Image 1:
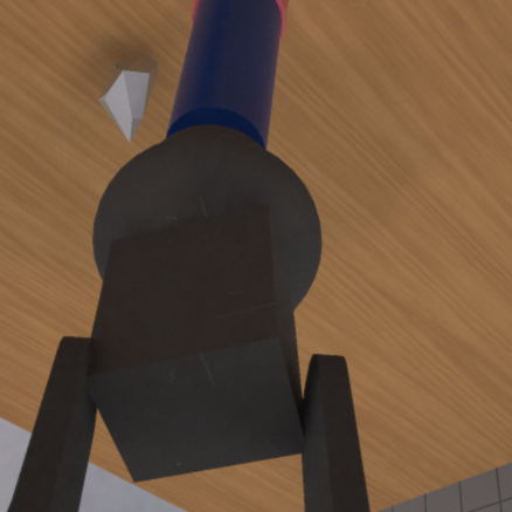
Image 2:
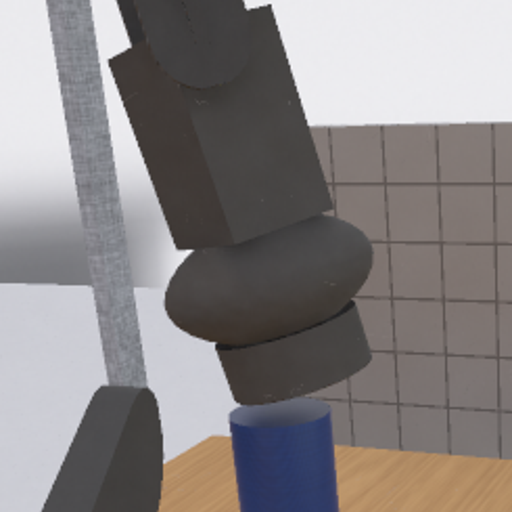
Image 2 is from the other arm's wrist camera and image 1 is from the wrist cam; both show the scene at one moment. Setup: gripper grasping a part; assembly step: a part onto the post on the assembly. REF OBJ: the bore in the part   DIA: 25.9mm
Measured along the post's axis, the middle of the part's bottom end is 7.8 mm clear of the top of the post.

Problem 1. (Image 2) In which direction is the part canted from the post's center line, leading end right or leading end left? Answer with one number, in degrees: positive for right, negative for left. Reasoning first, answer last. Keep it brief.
Leading end at (303, 378)
50 mm back along its center line: (235, 176)
If it were straight, that would be at (284, 168)
The difference has a component of 49.7 px left
At about 4.34 px/mm, that's 49.7 / 4.34 = 11.5 mm
Its rear end leans asin(11.5 / 50) = 13° that way, so its leading end points right
=> 13
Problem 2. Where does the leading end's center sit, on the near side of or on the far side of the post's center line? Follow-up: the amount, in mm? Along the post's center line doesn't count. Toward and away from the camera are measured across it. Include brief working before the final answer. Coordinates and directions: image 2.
Image 2: leading end at (303, 378), post at (279, 411)
Image 1: leading end at (209, 195), post at (214, 153)
Let g be the gap along the axis, d the offset away from image 2's camera, and s the offset to the right in image 2
s ≈ 6.7 mm
In image 2 it looks 7.8 mm out along the axis: 0.96 g + 0.29 d = 7.8
In image 1 it looks 0.6 mm across the axis (right is positive): 1.0 d - 0.06 s = 0.6
Solving: g = 7.8 mm, d = 1.0 mm
=> 1.0 mm to the far side
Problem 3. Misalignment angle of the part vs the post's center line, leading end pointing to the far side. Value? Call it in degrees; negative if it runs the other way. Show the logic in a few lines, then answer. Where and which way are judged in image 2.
If it were straight, the part would be seen about 75° from end-on
It's seen about 78° from end-on
Its rear end leans 78 - 75 = 3° to the far side, so its leading end points to the near side
=> -3
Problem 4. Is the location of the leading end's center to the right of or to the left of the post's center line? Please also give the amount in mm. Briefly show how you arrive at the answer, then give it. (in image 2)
Leading end at (303, 378), post at (279, 411)
Gap along the axis ≈ 7.8 mm
Pushed straight on, it lands at (306, 408)
Its miss has a component of 26.9 px right
Scale that way ≈ 4.01 px/mm
Offset = 26.9 / 4.01 = 6.7 mm
=> 6.7 mm right
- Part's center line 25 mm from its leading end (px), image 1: (207, 247)
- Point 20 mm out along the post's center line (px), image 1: (205, 206)
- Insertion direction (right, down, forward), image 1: [0.11, -0.82, 0.57]
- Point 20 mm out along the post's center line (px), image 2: (271, 332)
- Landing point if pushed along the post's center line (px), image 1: (213, 175)
